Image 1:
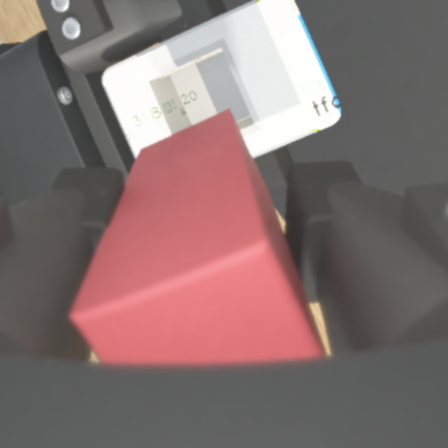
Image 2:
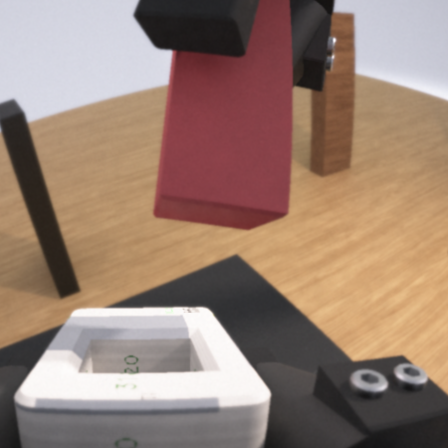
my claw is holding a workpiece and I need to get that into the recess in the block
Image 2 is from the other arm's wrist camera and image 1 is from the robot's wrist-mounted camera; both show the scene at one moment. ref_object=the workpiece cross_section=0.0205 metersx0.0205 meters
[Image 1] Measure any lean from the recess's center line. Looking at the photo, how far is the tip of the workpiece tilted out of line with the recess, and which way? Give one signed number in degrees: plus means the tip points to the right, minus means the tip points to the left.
-11°
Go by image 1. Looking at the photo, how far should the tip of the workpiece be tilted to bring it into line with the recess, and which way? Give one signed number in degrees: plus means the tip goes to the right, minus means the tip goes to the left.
11°
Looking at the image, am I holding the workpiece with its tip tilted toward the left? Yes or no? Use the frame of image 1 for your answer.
Yes
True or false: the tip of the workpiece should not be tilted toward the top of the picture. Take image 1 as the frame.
True
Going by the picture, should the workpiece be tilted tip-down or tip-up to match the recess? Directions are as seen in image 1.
tip-down
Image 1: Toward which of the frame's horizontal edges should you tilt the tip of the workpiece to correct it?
Toward the bottom edge
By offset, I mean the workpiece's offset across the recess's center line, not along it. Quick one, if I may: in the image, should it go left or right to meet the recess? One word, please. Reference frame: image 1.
left
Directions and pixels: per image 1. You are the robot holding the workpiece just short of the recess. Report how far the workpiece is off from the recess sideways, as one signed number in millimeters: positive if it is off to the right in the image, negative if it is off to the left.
+5.8 mm
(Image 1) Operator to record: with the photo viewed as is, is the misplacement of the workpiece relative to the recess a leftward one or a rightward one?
Rightward
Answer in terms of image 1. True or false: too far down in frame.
True
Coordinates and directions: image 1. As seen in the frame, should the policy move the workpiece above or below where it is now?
Above
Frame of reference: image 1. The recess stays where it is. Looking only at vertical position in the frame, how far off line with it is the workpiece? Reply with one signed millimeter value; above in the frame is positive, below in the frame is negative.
-11.7 mm
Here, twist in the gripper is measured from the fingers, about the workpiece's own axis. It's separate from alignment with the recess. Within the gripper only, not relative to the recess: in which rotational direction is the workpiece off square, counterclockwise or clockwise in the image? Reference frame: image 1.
Counterclockwise
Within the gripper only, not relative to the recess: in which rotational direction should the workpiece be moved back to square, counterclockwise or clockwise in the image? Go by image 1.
Clockwise
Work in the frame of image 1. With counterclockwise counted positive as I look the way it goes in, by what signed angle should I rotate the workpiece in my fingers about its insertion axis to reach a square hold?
-24°
